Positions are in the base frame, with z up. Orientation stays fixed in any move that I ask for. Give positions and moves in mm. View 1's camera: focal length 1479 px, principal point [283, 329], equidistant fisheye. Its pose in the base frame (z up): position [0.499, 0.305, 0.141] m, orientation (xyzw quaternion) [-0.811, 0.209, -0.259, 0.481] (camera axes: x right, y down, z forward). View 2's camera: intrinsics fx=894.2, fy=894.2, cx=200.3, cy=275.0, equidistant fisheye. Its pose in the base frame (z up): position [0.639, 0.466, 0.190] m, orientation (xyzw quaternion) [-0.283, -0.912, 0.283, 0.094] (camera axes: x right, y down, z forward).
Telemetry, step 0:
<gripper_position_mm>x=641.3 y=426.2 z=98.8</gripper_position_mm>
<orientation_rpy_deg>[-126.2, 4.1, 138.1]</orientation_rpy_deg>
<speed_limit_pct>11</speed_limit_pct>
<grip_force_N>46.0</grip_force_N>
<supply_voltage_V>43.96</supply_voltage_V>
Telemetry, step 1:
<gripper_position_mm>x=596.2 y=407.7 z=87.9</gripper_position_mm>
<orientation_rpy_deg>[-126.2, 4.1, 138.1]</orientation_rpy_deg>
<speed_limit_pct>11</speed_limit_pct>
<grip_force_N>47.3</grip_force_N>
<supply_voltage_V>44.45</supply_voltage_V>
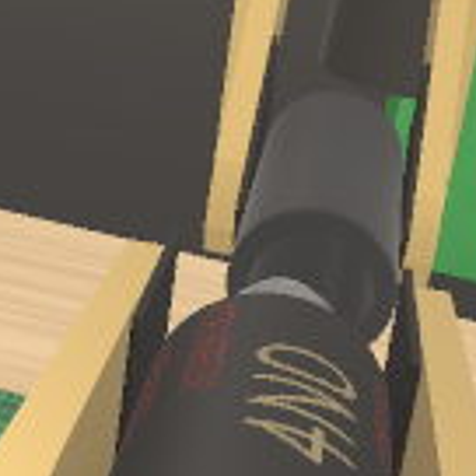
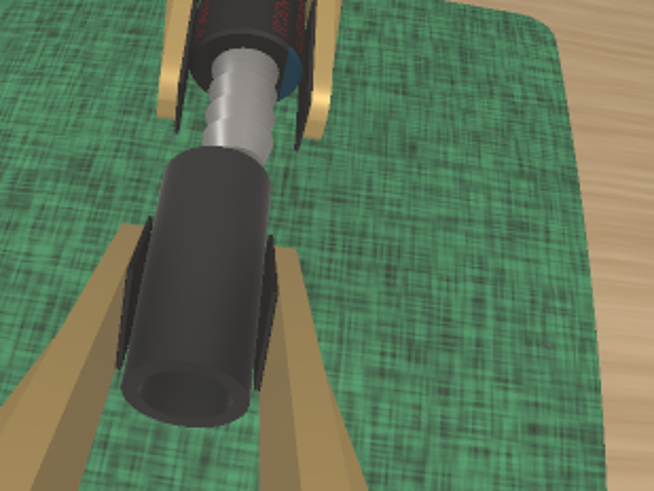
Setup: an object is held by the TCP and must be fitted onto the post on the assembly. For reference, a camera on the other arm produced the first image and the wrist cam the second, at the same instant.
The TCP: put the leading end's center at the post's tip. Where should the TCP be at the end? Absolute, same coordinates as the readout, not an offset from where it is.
x=590.8 y=404.9 z=86.2
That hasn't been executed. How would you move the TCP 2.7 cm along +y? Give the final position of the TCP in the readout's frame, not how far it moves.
x=596.2 y=434.7 z=87.9
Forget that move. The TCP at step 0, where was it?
x=641.3 y=426.2 z=98.8
